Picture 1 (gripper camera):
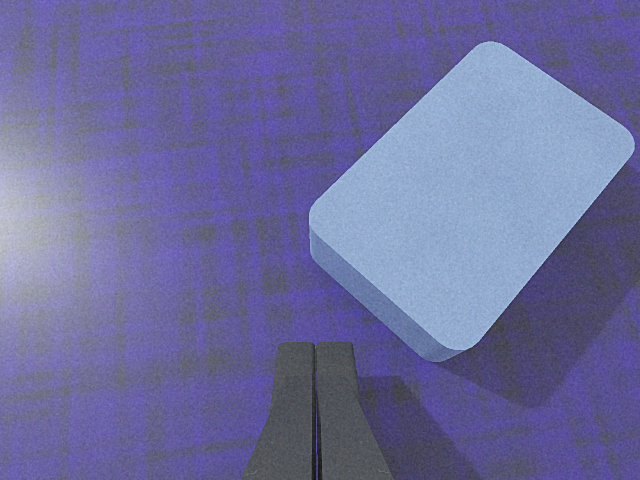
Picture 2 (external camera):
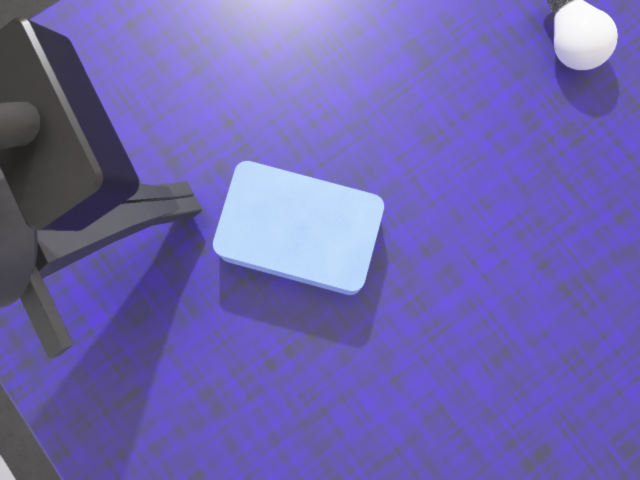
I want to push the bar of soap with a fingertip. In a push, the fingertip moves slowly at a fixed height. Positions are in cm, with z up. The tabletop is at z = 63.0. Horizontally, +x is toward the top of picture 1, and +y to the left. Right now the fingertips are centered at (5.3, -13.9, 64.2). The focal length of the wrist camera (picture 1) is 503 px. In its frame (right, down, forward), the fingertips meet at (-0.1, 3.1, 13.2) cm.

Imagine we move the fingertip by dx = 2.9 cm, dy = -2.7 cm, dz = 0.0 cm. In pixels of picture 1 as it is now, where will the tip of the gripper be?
(410, 254)

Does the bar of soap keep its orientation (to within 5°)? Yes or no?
Yes

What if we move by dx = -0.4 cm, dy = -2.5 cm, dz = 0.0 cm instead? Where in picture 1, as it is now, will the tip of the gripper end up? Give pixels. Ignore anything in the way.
(413, 375)

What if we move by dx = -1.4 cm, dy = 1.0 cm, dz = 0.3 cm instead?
(275, 414)
